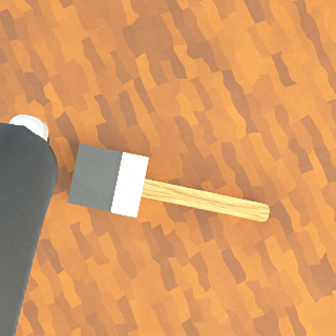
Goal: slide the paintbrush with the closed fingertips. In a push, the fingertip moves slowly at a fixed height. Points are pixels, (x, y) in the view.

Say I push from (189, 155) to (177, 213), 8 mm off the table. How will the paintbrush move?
It slides, and turns clockwise by about 25° (seen from above).

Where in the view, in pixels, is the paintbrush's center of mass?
(143, 187)

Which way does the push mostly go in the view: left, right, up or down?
down
